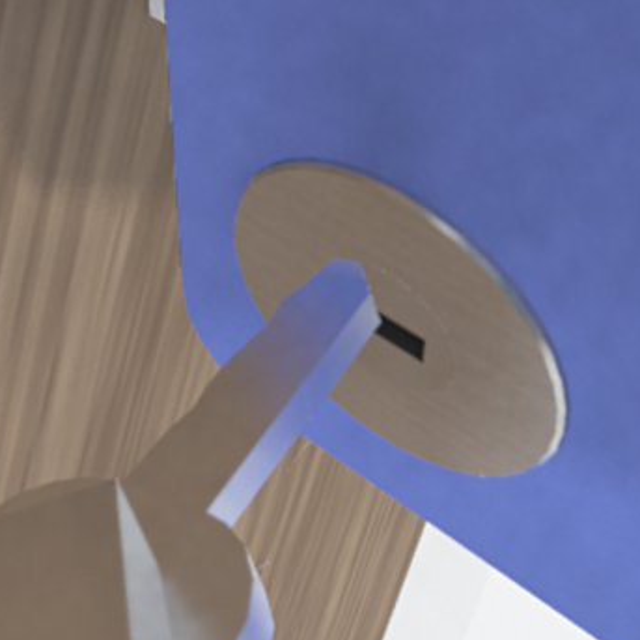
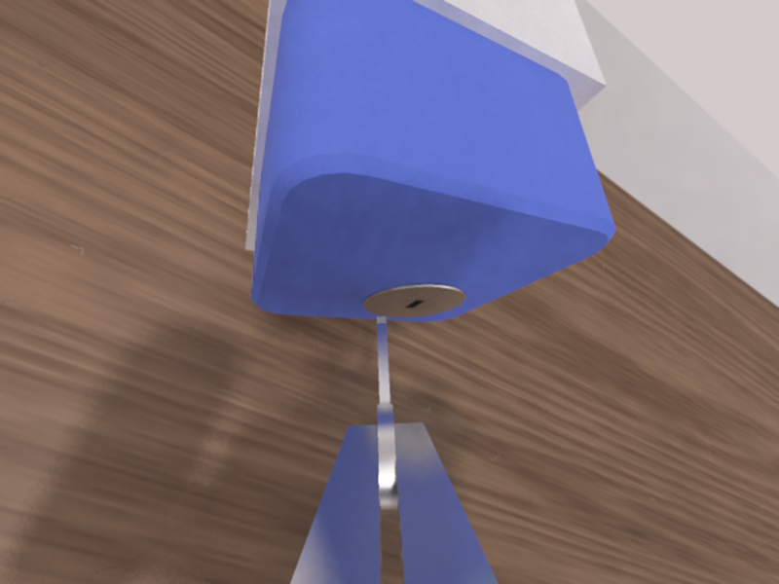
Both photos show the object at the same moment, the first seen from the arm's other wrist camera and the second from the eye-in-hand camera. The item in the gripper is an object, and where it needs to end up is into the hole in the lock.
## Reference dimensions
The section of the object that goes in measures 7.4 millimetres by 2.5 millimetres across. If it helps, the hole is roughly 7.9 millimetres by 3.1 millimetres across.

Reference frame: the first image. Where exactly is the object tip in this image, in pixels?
[351, 274]
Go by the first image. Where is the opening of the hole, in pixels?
[382, 325]
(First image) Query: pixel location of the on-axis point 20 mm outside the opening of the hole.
[226, 501]
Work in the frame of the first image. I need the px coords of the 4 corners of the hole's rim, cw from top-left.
[342, 288], [426, 339], [423, 363], [341, 312]
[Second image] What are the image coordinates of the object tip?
[381, 318]
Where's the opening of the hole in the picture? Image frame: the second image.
[414, 304]
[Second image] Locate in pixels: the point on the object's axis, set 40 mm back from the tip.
[388, 477]
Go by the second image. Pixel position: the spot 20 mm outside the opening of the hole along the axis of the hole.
[420, 371]
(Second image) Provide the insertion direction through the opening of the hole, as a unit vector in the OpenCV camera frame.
[-0.06, -0.94, 0.33]
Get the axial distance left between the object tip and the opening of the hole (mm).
5 mm
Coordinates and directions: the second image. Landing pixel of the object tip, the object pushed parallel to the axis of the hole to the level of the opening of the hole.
[380, 301]
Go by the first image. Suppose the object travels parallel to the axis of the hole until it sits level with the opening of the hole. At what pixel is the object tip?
[389, 233]
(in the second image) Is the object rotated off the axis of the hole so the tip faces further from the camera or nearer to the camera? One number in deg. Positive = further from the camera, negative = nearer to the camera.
7
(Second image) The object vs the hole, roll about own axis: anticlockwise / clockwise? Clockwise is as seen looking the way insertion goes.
Anticlockwise
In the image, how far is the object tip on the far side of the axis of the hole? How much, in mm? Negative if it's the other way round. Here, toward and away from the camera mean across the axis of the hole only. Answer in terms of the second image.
-5
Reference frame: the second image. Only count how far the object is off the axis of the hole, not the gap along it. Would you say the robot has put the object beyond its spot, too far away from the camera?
No
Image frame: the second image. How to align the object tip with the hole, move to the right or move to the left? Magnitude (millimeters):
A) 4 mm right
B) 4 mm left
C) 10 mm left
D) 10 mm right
D
